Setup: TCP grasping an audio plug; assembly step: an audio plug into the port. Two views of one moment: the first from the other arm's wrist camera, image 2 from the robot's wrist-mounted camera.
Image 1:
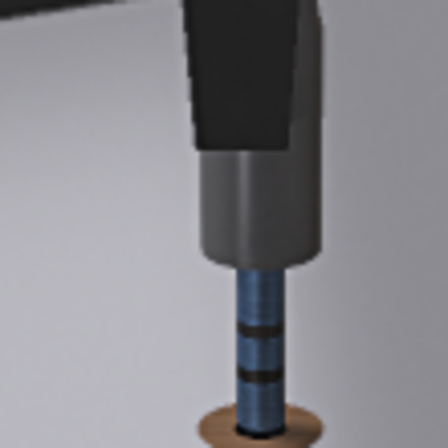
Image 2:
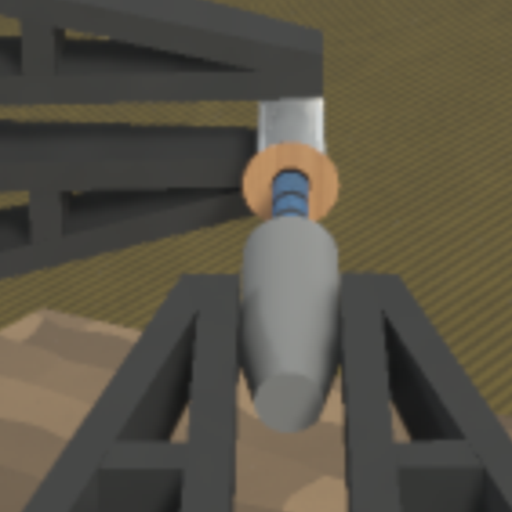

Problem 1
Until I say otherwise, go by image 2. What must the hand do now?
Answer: It's lined up and straight, so slide it straight in.
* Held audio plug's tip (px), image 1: (261, 426)
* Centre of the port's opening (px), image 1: (260, 428)
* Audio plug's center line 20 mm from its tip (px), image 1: (261, 168)
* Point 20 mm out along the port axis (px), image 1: (260, 170)
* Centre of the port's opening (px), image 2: (291, 185)
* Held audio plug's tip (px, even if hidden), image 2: (290, 186)
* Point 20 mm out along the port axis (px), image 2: (291, 290)
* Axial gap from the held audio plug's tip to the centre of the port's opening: 0.2 mm
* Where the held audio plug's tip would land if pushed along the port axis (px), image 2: (290, 185)
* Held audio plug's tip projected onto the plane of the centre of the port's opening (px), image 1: (261, 428)

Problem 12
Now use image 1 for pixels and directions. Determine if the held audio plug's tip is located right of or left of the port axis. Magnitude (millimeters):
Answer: 0.0 mm

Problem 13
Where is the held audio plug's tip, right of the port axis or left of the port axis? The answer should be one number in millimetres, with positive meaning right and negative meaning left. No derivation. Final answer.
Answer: 0.0
